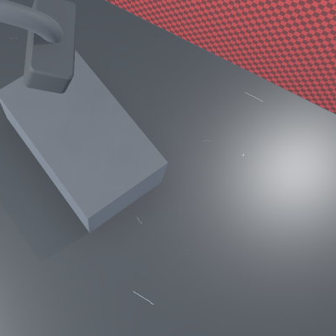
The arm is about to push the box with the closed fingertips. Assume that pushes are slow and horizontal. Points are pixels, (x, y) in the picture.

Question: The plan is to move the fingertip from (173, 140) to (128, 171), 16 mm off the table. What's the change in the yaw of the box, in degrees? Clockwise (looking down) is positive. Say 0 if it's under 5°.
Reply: 17
